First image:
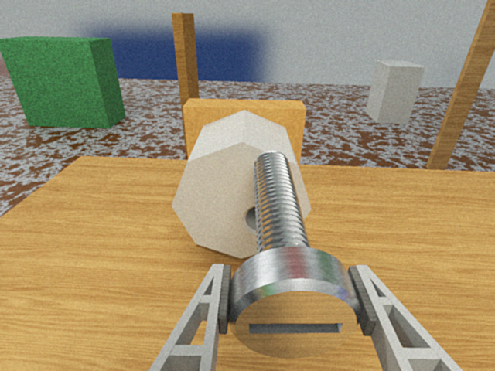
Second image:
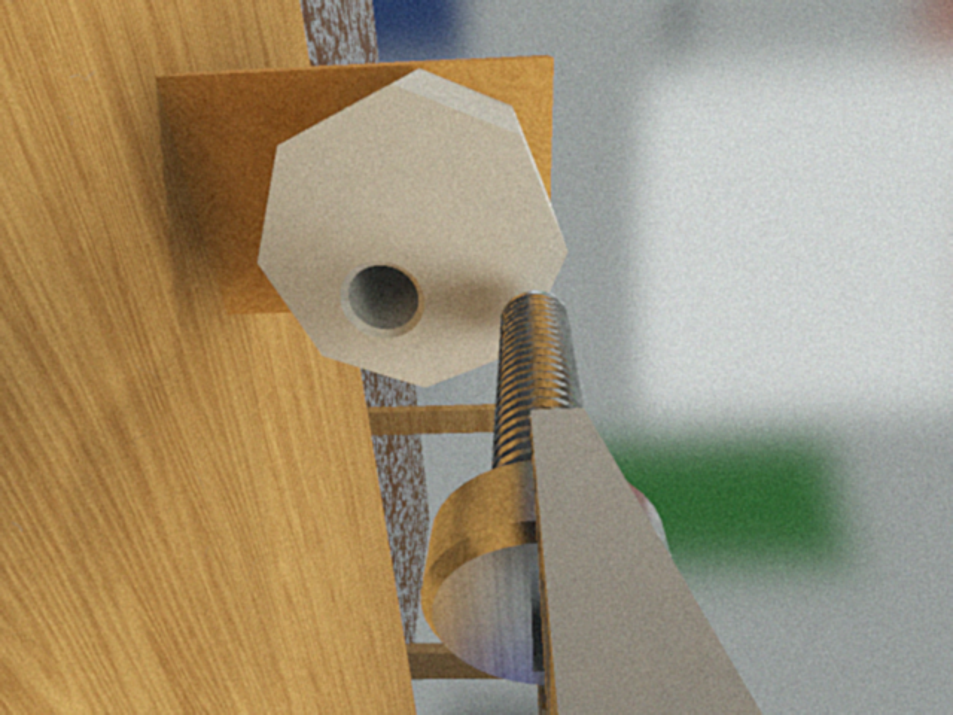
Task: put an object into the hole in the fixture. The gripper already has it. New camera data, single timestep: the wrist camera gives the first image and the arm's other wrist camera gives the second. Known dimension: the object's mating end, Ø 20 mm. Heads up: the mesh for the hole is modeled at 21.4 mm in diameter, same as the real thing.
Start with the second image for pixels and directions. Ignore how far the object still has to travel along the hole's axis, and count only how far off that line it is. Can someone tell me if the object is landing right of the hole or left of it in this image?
It's landing right of it.
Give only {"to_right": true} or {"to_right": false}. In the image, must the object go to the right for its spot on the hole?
{"to_right": false}
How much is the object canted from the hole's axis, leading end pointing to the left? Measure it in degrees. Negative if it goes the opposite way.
-2.7
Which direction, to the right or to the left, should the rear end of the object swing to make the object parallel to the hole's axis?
right
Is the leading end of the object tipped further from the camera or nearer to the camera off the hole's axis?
nearer
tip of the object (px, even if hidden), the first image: [271, 165]
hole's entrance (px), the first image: [261, 220]
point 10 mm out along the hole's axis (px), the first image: [261, 230]
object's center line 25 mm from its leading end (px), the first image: [275, 191]
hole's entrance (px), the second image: [382, 301]
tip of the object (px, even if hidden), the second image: [534, 319]
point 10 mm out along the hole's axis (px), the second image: [376, 315]
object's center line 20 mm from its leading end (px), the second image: [536, 356]
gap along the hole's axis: 8.9 mm
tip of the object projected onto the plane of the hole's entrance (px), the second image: [532, 306]
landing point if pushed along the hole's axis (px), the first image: [270, 158]
